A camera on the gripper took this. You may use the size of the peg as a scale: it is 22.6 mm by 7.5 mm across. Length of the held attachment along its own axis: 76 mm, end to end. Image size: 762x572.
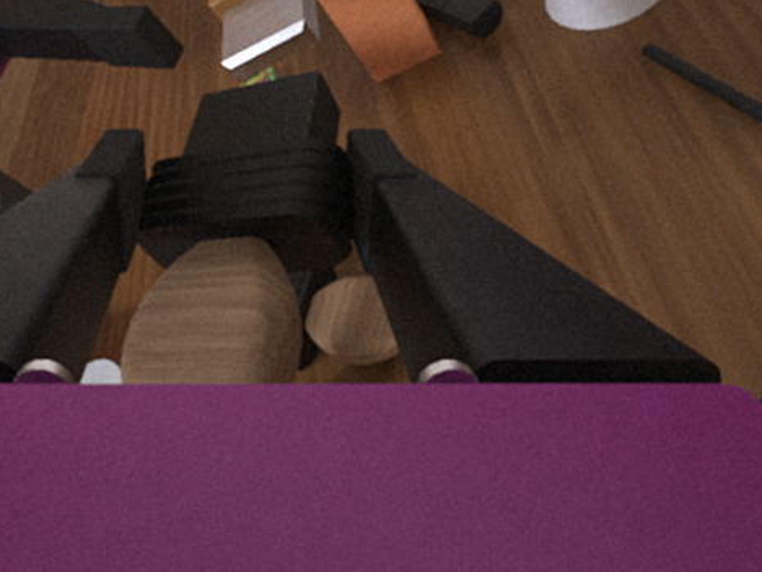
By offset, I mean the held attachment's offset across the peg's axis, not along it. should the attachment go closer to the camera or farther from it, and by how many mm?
closer to the camera, 1 mm

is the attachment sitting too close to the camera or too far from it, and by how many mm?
too far from the camera, 1 mm

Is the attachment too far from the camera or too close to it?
Too far from the camera, by 1 mm.

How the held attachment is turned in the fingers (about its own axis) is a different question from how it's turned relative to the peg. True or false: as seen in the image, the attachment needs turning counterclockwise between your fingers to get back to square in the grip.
False

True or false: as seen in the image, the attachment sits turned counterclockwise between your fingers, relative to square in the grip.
True

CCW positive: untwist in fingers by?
-26°

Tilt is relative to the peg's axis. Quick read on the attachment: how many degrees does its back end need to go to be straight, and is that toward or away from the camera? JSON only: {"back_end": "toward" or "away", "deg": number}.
{"back_end": "toward", "deg": 2}

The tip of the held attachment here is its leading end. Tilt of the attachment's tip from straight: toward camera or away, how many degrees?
Toward, 2°

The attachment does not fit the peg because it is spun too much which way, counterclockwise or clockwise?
clockwise

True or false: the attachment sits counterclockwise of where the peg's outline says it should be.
False.

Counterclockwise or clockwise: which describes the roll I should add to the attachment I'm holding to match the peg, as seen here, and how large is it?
Counterclockwise, 8°.

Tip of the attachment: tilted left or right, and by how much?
Right by 12°

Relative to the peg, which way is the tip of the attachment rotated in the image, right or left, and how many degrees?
Right, 12 degrees
